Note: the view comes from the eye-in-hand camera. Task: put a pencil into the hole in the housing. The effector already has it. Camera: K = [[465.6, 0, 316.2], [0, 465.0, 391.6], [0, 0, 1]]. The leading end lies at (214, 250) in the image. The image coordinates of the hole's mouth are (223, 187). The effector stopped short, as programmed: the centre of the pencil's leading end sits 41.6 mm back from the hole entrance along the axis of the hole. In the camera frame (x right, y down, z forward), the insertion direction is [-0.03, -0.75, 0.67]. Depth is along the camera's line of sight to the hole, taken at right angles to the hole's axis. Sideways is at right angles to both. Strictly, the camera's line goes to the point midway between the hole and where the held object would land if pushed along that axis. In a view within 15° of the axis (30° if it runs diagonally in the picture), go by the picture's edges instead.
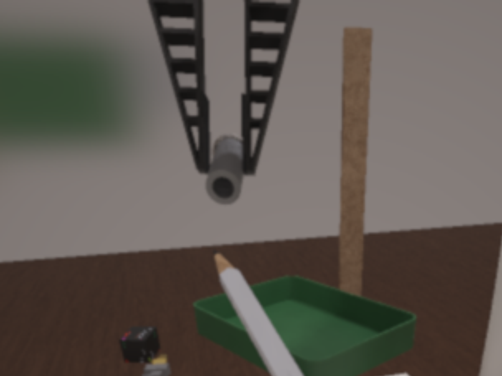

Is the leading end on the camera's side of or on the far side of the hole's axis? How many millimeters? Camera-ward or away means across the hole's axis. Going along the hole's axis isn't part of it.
Far side, 5.9 mm

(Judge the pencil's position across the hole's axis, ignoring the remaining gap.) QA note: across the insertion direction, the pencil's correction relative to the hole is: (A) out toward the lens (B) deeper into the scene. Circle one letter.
A

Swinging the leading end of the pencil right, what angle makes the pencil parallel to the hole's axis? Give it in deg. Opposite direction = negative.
22.4

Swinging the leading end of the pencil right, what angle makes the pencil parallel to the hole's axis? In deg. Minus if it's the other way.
22.4
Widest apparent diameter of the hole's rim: 24 px
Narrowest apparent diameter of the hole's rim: 20 px
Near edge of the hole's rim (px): (225, 177)
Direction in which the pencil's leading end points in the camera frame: [-0.42, -0.69, 0.59]
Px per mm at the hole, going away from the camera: 2.1
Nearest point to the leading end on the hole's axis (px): (211, 236)
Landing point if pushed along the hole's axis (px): (224, 201)
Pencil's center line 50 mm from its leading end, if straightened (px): (196, 332)
